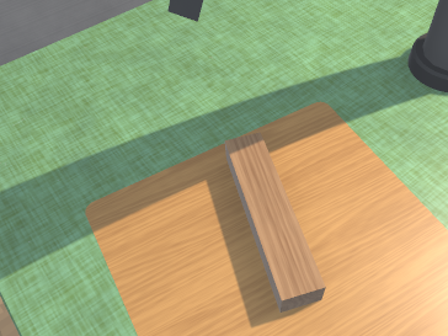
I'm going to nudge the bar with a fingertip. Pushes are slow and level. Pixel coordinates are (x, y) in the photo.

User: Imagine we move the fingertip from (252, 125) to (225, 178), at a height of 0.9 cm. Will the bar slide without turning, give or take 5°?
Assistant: No
